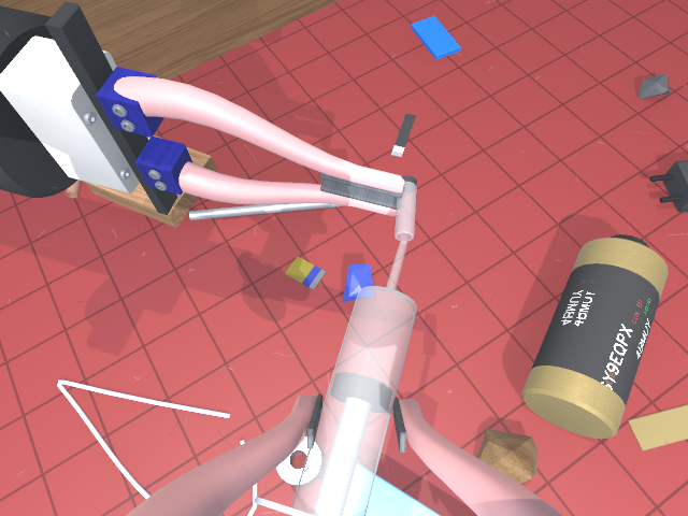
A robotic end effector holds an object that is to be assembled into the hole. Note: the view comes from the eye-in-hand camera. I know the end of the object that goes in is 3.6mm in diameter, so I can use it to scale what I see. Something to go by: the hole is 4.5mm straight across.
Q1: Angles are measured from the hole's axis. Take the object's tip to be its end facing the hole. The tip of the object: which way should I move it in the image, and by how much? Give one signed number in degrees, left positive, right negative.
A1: 10°
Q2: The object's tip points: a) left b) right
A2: b
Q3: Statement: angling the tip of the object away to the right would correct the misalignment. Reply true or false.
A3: false
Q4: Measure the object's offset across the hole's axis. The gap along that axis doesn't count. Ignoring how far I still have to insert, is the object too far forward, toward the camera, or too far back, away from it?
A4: It's too far back.
